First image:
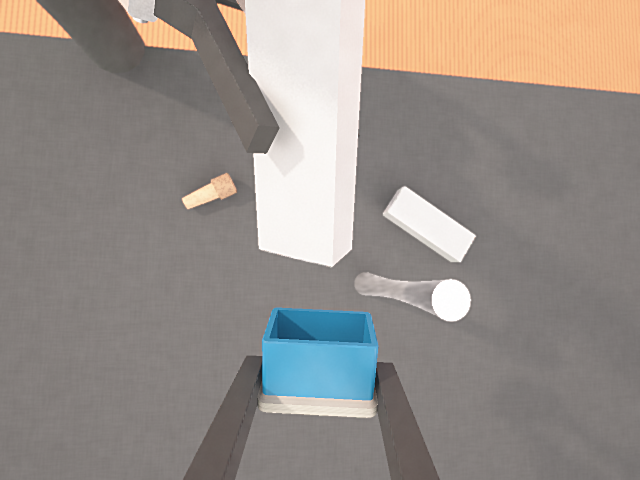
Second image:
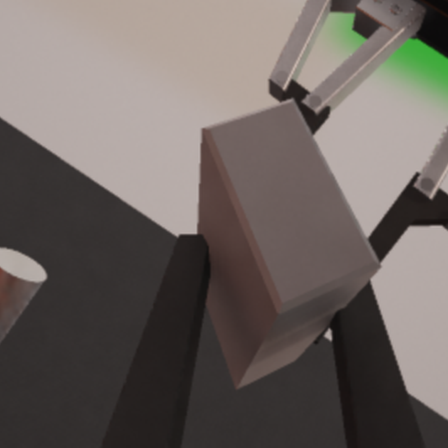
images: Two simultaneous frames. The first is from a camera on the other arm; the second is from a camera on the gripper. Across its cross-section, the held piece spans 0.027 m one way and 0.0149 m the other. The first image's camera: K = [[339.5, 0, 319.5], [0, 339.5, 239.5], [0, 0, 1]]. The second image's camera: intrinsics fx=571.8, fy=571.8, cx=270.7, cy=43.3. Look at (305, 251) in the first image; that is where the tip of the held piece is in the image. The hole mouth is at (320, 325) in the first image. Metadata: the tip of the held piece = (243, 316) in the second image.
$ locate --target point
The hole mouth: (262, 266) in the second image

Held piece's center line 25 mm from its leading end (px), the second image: (253, 289)
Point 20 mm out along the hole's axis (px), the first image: (323, 263)
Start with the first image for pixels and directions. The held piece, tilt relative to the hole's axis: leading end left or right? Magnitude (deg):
1° right
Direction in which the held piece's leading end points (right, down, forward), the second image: [-0.12, 0.60, 0.79]
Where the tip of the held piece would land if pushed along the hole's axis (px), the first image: (304, 301)
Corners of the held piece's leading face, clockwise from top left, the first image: (262, 250), (284, 238), (348, 252), (330, 267)
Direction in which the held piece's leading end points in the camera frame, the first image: [-0.01, 0.93, 0.37]
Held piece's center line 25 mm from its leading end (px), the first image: (305, 176)
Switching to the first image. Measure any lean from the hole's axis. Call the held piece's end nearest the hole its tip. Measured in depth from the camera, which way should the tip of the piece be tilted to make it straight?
Toward the camera
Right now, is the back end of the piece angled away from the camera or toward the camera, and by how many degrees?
Toward the camera, 5 degrees
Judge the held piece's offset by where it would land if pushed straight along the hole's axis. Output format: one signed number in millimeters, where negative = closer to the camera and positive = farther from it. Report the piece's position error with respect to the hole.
15.4
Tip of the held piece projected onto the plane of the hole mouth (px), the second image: (243, 327)
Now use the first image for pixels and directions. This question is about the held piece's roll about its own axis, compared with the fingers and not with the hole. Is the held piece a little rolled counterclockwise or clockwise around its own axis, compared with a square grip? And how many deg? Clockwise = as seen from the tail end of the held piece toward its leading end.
25° counterclockwise
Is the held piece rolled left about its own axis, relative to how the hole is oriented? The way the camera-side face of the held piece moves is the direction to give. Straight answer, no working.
Yes
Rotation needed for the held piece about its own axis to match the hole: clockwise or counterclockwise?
Counterclockwise
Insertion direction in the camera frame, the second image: [-0.04, 0.56, 0.83]
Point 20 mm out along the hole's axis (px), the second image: (265, 247)
